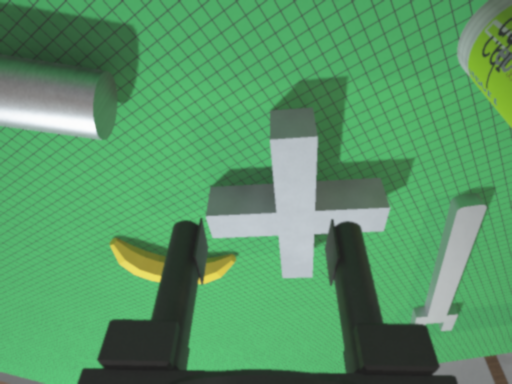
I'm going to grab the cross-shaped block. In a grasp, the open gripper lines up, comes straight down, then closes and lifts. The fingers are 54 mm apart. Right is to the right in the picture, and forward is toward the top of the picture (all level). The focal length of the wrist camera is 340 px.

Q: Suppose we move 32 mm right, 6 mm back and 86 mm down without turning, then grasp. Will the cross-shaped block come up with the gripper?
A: No
